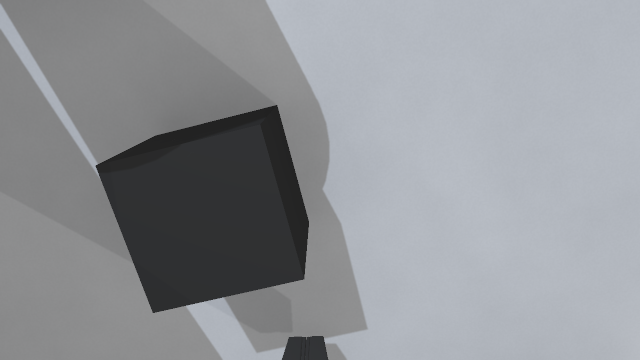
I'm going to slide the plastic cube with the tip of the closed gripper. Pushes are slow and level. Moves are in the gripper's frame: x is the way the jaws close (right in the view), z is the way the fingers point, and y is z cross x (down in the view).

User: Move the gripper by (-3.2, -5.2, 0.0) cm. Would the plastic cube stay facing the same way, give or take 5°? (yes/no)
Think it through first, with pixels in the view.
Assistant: The push goes from (306, 353) to (206, 224).
In the view, it goes mostly up.
The center of mass is at (221, 198). Projected to the push's height, it's at (228, 187).
The push's line passes left of the center of mass.
Pushing up, left of the center of mass, turns it clockwise.
Answer: no
